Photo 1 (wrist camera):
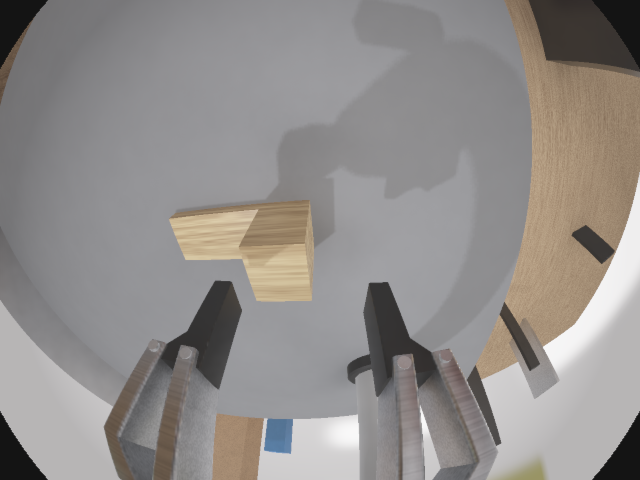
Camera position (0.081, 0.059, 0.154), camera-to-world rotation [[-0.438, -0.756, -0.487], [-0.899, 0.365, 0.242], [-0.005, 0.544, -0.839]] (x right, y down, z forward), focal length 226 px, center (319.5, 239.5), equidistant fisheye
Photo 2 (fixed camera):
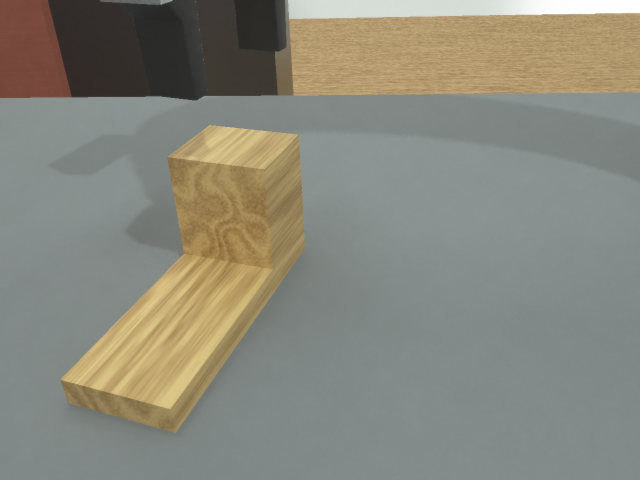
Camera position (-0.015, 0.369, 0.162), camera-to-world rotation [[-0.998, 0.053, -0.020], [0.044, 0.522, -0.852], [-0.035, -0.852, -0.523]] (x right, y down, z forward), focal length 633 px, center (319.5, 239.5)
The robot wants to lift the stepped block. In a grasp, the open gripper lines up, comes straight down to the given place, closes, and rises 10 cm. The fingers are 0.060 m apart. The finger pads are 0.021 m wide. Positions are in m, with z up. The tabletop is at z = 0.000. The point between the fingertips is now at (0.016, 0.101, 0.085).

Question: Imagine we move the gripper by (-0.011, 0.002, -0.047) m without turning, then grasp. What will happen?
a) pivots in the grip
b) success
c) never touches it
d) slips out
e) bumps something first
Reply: e

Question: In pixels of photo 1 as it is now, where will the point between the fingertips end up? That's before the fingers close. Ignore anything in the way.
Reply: (310, 256)

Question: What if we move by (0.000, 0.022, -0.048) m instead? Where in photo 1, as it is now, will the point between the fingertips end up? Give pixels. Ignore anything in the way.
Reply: (276, 253)

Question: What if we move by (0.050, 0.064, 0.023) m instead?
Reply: (121, 295)

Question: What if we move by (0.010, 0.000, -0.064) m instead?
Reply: (300, 216)

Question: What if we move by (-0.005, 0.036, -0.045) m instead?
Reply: (262, 269)
